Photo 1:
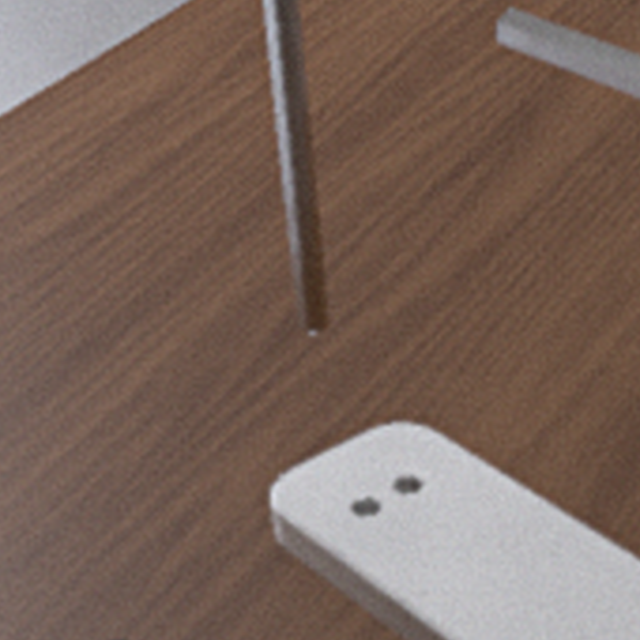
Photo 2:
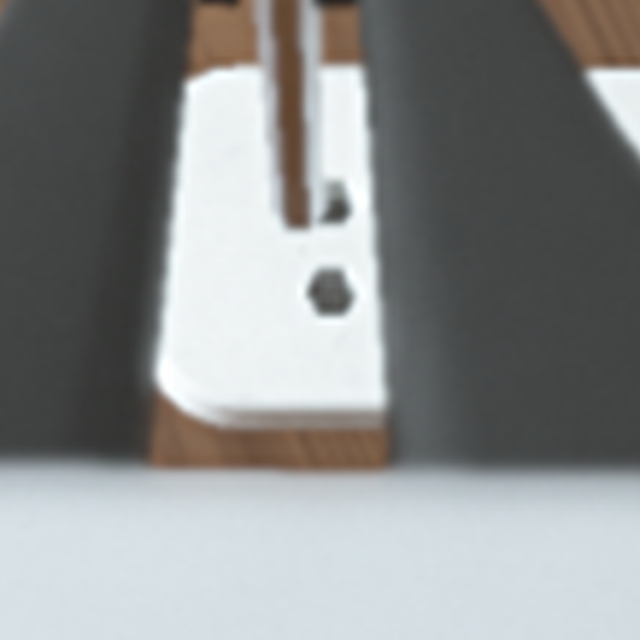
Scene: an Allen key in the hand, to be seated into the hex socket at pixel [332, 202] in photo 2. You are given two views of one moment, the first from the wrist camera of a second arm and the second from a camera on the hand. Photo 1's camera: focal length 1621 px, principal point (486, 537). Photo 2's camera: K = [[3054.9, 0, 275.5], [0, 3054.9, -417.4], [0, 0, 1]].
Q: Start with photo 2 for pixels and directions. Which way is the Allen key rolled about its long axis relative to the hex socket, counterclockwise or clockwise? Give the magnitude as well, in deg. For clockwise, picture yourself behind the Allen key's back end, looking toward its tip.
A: Can't tell exactly from this view: probably between 20 degrees clockwise and 10 degrees counterclockwise. I'd look again from closer, or from another side.

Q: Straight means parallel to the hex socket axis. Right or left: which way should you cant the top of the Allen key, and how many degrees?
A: Right, 2 degrees

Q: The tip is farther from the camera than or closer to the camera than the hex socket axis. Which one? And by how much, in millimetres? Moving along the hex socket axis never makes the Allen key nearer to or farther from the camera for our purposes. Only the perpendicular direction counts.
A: 11 mm closer

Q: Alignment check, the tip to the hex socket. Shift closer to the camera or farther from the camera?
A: Farther

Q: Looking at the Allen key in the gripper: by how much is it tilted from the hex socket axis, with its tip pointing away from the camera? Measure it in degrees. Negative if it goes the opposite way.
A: -1
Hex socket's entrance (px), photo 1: (408, 484)
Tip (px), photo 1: (314, 326)
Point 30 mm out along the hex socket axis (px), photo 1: (394, 295)
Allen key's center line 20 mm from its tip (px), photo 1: (299, 177)
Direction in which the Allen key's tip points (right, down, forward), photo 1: [0.03, 0.81, 0.58]
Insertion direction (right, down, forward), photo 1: [0.03, 0.79, 0.62]
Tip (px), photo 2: (298, 210)
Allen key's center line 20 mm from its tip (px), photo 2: (292, 99)
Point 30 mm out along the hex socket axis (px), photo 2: (341, 61)
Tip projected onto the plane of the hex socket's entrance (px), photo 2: (293, 332)
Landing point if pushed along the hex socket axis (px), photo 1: (333, 507)
